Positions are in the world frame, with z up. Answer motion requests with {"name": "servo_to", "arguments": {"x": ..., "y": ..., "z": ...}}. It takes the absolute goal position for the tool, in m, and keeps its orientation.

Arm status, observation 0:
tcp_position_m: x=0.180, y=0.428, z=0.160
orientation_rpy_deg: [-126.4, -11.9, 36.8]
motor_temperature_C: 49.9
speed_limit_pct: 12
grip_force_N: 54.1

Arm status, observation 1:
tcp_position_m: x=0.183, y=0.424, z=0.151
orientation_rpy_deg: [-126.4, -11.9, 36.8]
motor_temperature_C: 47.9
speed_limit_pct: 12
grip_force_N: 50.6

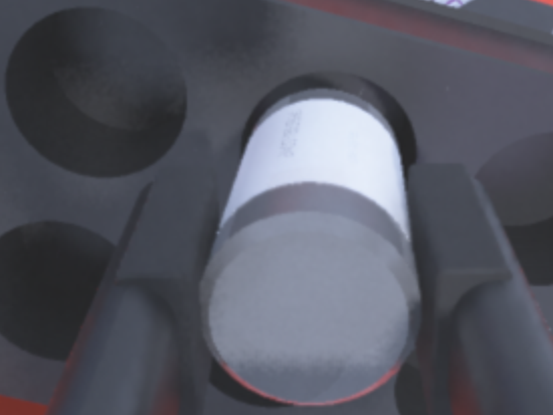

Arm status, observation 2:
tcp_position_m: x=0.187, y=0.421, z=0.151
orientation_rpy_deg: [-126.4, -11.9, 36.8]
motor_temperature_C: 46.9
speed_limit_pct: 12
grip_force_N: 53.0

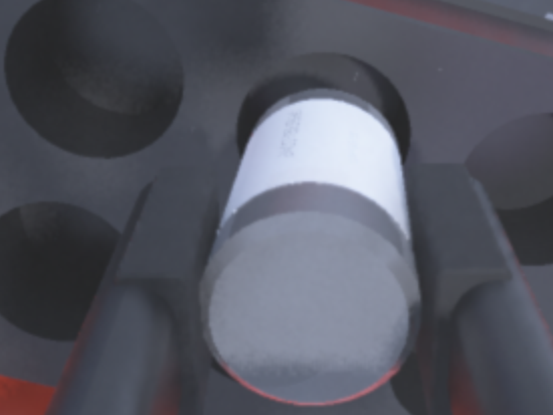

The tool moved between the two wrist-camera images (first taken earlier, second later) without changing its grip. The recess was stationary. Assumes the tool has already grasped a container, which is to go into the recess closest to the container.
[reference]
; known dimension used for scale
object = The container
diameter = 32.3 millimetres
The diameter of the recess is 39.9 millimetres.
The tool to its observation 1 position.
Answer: {"name": "servo_to", "arguments": {"x": 0.183, "y": 0.424, "z": 0.151}}
